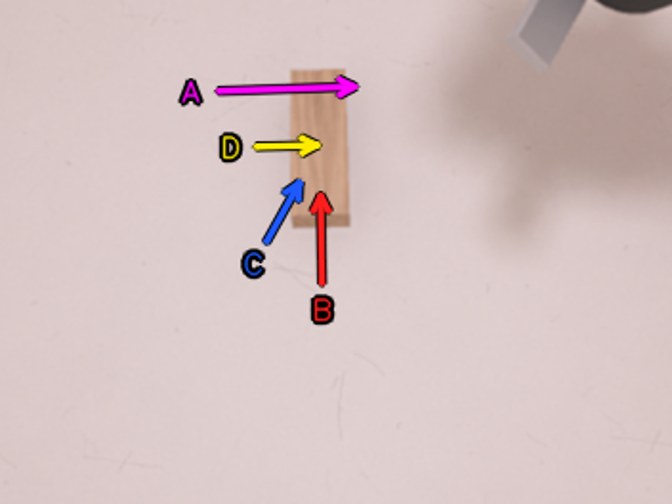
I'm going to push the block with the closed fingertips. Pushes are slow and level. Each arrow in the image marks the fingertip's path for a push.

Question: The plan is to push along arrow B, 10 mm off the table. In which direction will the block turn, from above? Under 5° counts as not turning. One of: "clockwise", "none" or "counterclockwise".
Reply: none
